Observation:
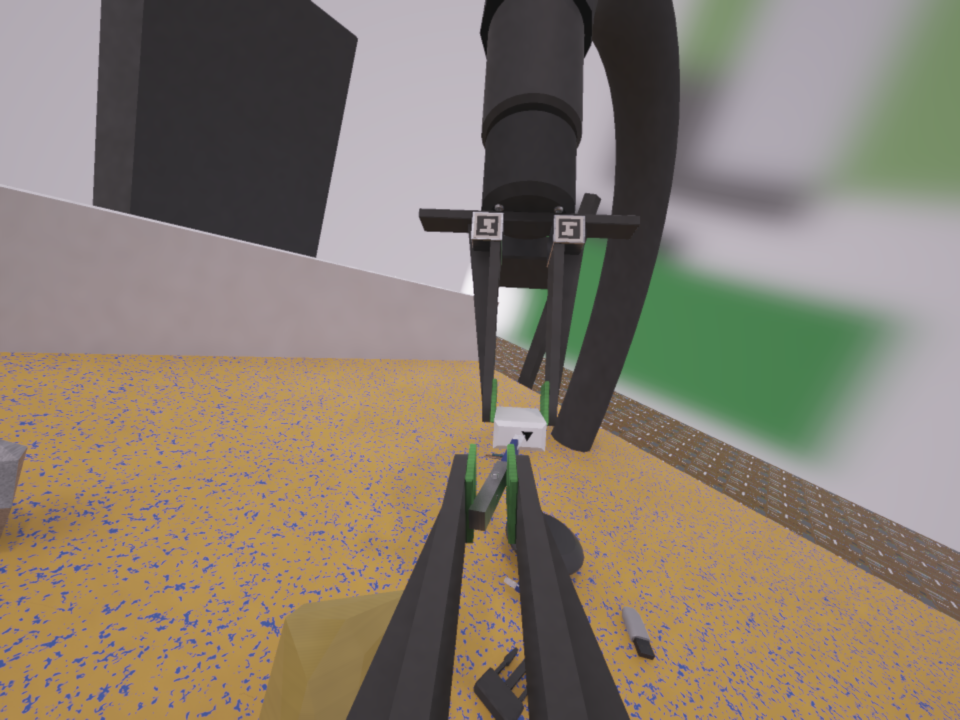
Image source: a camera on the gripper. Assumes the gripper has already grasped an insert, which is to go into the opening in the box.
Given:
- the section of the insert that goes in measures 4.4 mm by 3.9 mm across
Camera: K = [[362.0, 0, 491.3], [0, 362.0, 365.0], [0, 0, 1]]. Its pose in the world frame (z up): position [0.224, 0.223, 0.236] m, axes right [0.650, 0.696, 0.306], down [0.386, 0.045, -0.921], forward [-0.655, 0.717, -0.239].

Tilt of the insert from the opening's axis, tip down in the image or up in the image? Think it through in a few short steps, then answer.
Tip at (520, 437)
50 mm back along its center line: (489, 497)
If it were straight, that would be at (525, 473)
The difference has a component of 26.7 px down in the image
At about 3.09 px/mm, that's 26.7 / 3.09 = 8.6 mm
Its rear end leans asin(8.6 / 50) = 10° that way, so its tip points up in the image
So: Up
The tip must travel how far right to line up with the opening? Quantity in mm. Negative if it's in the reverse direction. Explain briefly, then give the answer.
Tip at (520, 437), opening at (527, 435)
Gap along the axis ≈ 8.1 mm
Pushed straight in, it lands at (519, 433)
Its miss has a component of 7.9 px left
Scale that way ≈ 2.1 px/mm
Offset = 7.9 / 2.1 = 3.8 mm
So: 3.8
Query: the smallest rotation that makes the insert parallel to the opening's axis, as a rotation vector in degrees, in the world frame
[-12, -8, 10]
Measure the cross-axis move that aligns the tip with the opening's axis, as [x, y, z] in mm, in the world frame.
[2.7, 2.5, 0.7]
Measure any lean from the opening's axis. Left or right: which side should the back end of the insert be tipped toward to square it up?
Right
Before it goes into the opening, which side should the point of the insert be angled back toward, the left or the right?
It should be angled back toward the left.
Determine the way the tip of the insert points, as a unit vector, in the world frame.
[-0.51, 0.86, 0.04]
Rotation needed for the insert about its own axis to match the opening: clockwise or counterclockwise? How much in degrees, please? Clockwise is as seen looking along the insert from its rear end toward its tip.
1° clockwise
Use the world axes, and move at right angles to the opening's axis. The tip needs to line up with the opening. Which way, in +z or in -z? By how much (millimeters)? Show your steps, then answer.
Move right ≈ 3.7 mm, along [0.68, 0.67, 0.31]
Move down in the image ≈ 0.6 mm, along [0.37, 0.07, -0.93]
z: 3.7 × 0.31 + 0.6 × -0.93 = 0.6 mm
So: 0.6 mm +z
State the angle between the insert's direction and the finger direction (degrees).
16
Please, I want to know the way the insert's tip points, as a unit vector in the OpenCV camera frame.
[0.27, -0.20, 0.94]
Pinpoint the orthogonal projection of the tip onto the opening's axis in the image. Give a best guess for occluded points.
(528, 438)
